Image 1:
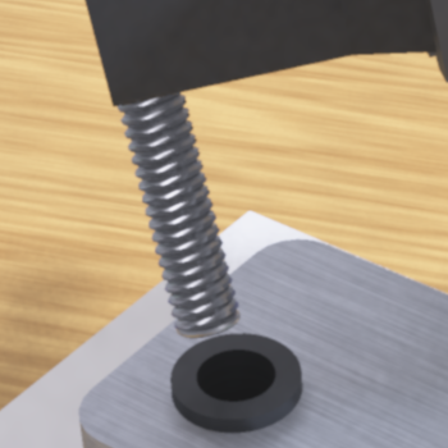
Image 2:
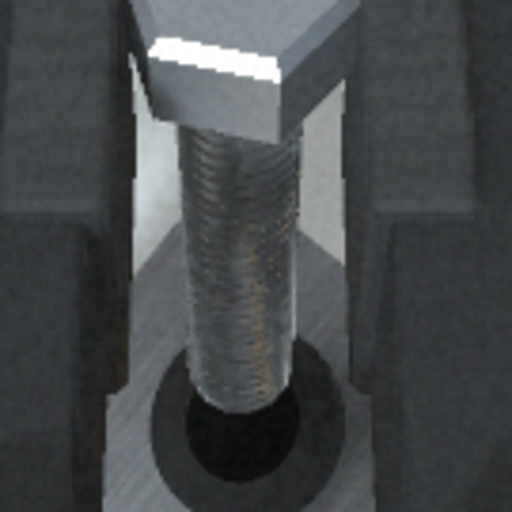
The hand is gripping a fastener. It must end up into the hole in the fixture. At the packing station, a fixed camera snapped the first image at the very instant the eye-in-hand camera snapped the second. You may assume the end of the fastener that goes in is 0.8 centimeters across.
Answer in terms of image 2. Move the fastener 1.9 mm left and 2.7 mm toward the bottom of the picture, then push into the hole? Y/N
No. Swing the fastener's rear end 18° left and 9° toward the bottom of the picture, pivoting on its leading end. Then make that move, and guide it straight in.
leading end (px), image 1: (209, 325)
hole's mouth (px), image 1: (236, 375)
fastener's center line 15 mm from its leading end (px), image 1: (178, 206)
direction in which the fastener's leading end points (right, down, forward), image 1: [0.21, 0.93, 0.31]
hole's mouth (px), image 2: (242, 419)
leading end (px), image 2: (239, 364)
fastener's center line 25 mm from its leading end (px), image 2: (239, 214)
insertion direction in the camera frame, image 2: [0.32, 0.47, 0.82]
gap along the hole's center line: 6.3 mm
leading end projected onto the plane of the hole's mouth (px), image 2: (265, 382)
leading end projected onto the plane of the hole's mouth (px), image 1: (212, 366)
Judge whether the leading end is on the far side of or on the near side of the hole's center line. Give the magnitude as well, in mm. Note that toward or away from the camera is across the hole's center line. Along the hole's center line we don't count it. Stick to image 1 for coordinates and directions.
far side, 1.9 mm
